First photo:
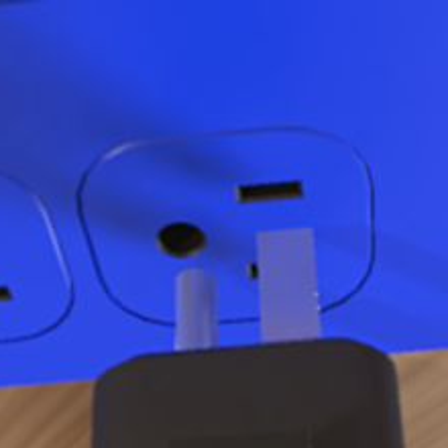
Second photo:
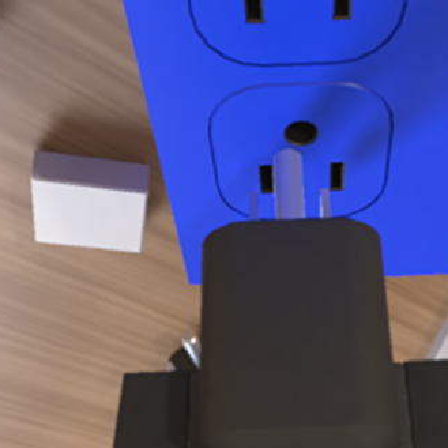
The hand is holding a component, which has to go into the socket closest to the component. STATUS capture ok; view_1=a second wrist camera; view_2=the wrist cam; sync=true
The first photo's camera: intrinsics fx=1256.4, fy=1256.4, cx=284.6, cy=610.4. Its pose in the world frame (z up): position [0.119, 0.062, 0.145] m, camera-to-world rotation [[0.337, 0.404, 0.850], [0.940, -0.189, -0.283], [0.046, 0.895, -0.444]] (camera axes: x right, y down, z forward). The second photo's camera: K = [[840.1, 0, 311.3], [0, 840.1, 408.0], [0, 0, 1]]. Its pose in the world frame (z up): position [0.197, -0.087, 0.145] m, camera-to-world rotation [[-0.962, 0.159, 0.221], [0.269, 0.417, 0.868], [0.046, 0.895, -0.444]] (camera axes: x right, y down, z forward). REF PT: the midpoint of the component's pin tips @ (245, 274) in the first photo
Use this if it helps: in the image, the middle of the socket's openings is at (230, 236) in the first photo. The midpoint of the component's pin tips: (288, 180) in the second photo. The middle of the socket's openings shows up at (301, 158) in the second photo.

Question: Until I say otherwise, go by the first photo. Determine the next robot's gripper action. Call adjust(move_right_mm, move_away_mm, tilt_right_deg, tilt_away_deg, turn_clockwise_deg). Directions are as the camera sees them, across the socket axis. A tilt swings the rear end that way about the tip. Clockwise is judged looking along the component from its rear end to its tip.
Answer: adjust(-1.6, -2.4, 0, 0, 0)
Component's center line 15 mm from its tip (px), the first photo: (249, 377)
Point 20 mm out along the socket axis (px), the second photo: (306, 250)
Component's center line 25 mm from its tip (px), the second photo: (293, 300)
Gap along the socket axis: 0.004 m
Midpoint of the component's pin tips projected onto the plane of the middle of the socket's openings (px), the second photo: (287, 164)
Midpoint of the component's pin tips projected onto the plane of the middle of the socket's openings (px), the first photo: (244, 249)

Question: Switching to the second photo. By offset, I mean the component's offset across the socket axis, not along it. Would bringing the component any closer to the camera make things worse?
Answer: No

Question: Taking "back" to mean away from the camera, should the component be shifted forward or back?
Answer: forward
